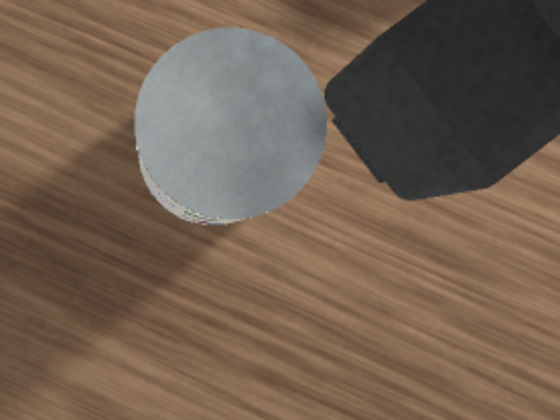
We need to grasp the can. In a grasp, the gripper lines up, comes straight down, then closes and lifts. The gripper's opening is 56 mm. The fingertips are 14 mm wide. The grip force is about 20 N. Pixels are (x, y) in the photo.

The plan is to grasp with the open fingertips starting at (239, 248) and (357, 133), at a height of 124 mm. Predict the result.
The fingers miss it, and close on air.
